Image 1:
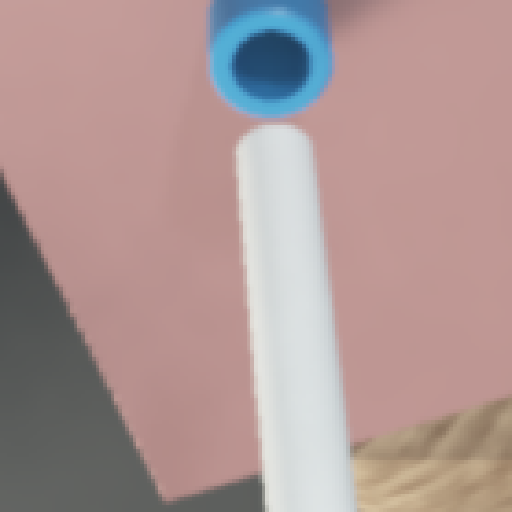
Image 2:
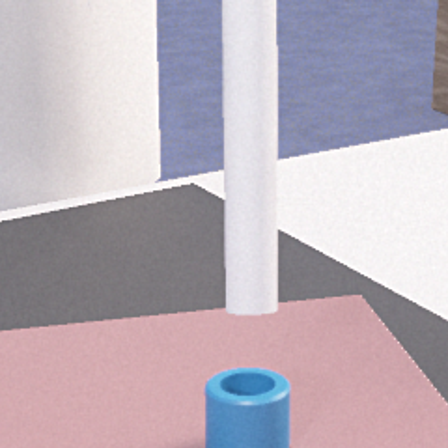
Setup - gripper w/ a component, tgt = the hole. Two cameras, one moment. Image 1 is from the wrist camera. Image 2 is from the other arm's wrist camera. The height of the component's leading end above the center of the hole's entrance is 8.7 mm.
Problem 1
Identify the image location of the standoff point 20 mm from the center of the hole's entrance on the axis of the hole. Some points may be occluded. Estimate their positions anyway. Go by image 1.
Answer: (279, 183)
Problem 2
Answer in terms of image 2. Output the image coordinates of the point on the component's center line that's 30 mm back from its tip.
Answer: (249, 69)
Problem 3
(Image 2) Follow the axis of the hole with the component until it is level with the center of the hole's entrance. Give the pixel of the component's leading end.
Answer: (251, 371)
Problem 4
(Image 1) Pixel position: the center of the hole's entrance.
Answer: (271, 65)
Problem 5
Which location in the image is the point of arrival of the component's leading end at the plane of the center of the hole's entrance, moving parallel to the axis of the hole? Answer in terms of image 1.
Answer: (271, 103)
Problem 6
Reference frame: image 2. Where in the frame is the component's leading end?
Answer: (251, 310)
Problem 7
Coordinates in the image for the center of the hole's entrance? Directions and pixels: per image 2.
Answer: (247, 383)
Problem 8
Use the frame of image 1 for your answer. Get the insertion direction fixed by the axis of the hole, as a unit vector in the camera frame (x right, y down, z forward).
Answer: [0.03, -0.41, 0.91]
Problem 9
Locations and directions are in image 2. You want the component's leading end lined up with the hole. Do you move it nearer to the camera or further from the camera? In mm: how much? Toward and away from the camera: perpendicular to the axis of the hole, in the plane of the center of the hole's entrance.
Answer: nearer, 4 mm
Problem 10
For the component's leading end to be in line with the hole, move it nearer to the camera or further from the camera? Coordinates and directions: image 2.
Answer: nearer
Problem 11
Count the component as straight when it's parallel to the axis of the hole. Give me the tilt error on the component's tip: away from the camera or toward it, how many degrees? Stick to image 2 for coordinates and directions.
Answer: Toward the camera, 14°
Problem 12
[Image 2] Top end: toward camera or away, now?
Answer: away
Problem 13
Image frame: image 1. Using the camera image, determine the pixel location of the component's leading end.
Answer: (274, 152)
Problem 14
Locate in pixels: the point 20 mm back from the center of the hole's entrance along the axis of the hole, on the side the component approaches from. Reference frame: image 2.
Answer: (247, 236)
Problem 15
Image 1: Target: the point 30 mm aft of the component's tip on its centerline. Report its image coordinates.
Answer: (303, 429)
